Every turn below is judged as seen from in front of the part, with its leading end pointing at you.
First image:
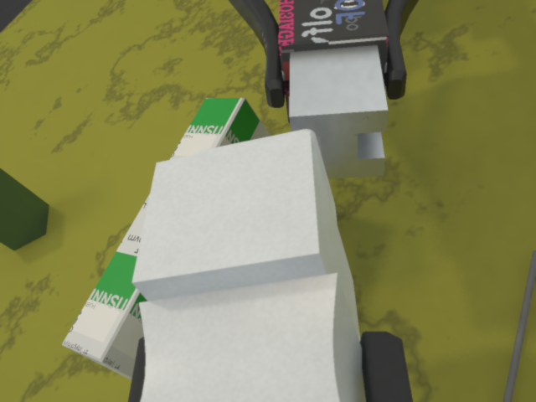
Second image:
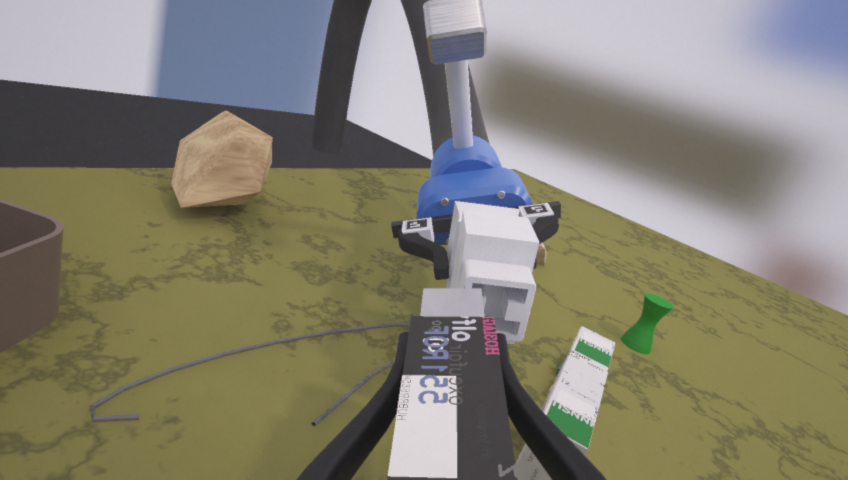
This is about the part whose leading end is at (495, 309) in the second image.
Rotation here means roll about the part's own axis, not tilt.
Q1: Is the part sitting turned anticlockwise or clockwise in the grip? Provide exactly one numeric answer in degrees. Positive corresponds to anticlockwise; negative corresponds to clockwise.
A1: -15

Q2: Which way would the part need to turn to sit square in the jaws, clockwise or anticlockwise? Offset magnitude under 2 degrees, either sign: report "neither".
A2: anticlockwise
